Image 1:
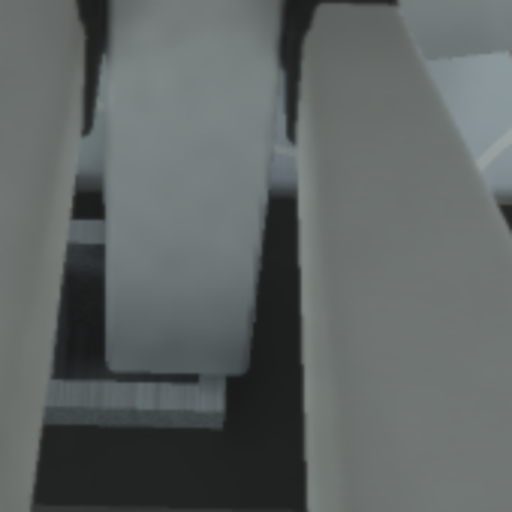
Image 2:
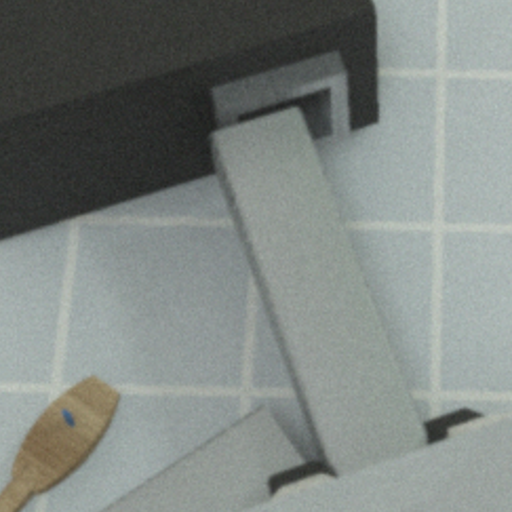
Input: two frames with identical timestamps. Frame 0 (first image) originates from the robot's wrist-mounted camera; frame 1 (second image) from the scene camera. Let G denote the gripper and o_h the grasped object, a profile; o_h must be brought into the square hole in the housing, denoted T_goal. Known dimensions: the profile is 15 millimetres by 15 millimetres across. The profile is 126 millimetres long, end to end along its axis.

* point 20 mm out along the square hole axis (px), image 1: [131, 221]
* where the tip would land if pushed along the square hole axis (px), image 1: [180, 311]
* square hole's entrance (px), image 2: [286, 125]
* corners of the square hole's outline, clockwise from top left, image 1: [65, 242], [204, 247], [198, 384], [51, 379]
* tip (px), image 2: [257, 143]
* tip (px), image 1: [180, 305]
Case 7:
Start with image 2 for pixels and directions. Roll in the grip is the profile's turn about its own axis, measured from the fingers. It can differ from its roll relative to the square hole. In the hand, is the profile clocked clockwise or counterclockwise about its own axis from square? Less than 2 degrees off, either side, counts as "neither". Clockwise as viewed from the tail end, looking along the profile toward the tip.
neither
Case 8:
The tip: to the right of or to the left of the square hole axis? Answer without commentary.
left
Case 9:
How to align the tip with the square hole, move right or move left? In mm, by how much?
5.4 mm right
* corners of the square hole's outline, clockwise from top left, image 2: [237, 115], [330, 86], [333, 134], [244, 162]
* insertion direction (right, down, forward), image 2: [-0.36, -0.83, 0.43]
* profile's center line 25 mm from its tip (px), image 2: [307, 274]
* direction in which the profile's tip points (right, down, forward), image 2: [-0.36, -0.83, 0.43]
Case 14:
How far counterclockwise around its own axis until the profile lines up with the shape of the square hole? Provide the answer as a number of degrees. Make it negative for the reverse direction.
0
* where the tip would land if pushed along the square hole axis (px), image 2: [255, 135]
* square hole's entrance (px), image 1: [130, 311]
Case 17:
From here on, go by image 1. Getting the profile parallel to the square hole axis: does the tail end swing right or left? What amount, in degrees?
0 degrees
